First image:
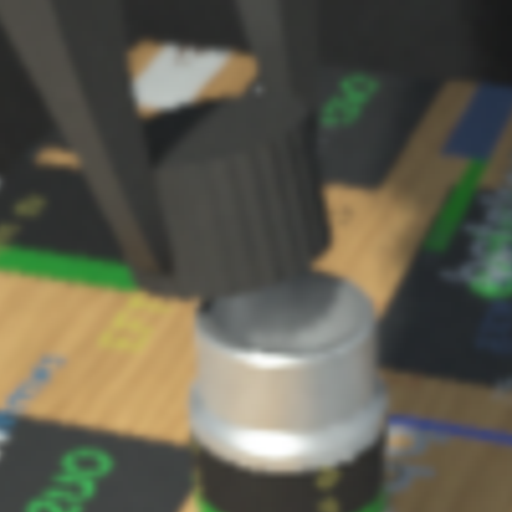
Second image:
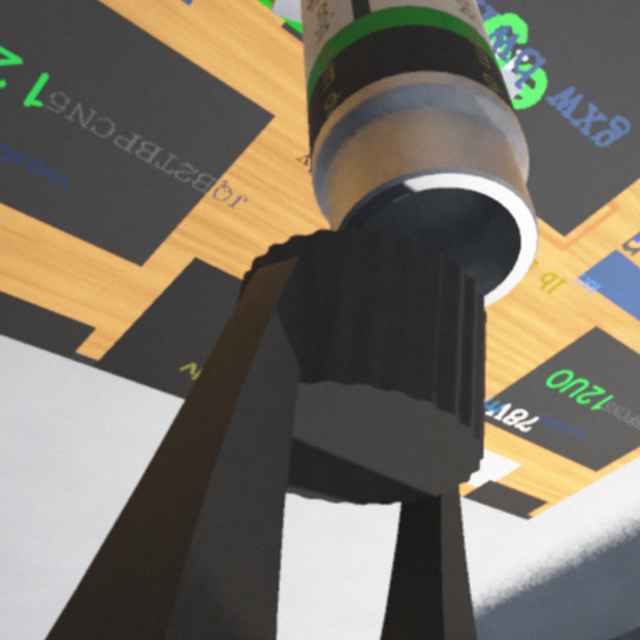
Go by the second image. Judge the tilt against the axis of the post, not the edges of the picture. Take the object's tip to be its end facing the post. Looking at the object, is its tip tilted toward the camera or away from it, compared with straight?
toward
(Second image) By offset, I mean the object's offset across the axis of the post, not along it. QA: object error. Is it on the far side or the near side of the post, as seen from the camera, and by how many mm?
Far side, 3.8 mm
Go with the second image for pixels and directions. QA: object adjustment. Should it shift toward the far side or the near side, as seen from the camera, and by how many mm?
Near side, 3.8 mm
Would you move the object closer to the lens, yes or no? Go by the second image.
Yes
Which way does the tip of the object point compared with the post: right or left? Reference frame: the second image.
Right
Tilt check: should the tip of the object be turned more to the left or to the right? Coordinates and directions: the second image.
left
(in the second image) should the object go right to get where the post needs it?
yes
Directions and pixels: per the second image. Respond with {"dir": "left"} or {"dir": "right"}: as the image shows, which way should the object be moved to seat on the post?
{"dir": "right"}
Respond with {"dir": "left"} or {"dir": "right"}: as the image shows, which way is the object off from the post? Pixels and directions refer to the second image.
{"dir": "left"}
